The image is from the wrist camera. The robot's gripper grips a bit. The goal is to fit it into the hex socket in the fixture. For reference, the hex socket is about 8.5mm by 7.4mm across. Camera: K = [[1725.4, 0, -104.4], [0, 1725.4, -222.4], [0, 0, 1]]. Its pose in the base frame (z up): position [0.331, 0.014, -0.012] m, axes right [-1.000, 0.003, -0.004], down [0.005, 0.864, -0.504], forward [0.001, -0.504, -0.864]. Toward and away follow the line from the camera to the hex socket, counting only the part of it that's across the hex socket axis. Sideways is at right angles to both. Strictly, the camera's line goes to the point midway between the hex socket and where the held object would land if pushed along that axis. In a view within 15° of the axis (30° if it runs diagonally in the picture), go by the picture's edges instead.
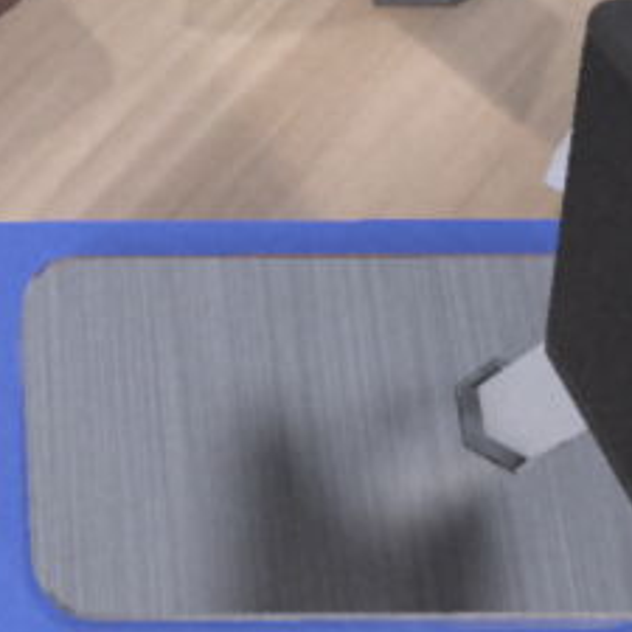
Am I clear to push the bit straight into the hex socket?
Yes. It's lined up and straight, so push it straight in.
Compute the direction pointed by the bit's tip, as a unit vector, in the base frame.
[0.00, 0.00, -1.00]
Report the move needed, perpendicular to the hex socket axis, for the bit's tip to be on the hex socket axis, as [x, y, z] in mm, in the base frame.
[0.3, -0.1, 0.0]
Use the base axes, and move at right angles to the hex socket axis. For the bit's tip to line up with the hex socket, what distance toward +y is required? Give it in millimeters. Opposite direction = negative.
-0.1
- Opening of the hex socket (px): [508, 415]
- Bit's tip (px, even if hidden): [519, 411]
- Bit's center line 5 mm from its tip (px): [538, 400]
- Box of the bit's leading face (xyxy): [483, 373, 556, 450]
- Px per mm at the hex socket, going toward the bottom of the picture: 13.0
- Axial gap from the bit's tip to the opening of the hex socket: 2.1 mm
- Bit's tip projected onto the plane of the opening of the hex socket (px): [511, 416]
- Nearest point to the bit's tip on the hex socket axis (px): [515, 411]
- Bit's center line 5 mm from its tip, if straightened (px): [538, 400]
